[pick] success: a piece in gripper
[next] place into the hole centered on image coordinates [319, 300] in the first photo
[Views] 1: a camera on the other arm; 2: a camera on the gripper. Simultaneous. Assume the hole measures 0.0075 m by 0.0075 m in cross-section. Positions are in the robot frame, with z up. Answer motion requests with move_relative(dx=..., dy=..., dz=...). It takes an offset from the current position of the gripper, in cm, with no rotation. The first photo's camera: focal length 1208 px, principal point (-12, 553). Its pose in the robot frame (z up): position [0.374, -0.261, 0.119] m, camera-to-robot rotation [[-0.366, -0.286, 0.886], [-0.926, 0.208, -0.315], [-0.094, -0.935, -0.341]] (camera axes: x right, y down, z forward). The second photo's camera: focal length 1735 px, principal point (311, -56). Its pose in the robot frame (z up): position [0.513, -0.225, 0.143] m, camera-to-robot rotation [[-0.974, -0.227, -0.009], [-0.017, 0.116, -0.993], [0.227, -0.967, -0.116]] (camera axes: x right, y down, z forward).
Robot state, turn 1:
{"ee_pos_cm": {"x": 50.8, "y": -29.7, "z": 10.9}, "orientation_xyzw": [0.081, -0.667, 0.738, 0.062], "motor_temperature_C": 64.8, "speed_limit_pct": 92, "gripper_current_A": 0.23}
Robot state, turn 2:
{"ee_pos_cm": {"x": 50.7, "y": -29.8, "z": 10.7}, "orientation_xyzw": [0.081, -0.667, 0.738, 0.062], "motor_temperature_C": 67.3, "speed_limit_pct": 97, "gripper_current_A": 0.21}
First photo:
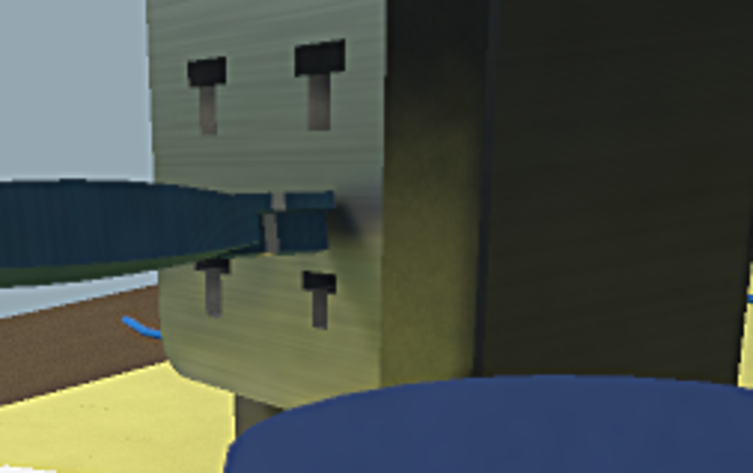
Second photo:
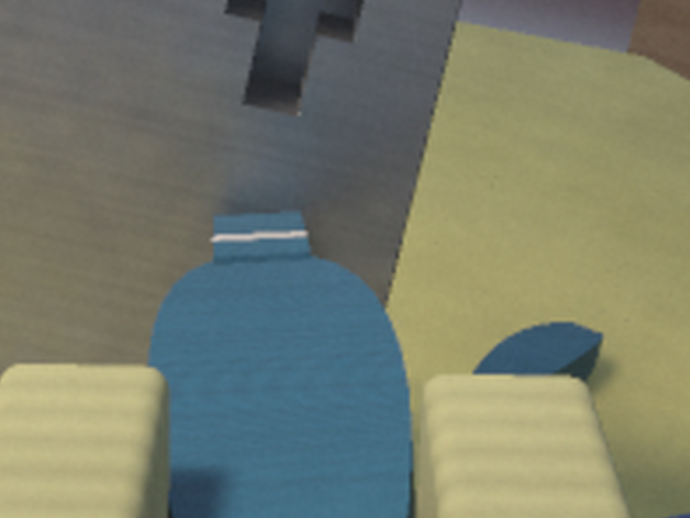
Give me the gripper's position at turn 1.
{"x": 50.8, "y": -29.7, "z": 10.9}
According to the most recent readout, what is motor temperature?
67.3 C
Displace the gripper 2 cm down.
move_relative(dx=0.0, dy=0.0, dz=-2.0)
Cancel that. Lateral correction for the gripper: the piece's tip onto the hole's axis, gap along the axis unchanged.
move_relative(dx=0.2, dy=0.0, dz=-1.0)
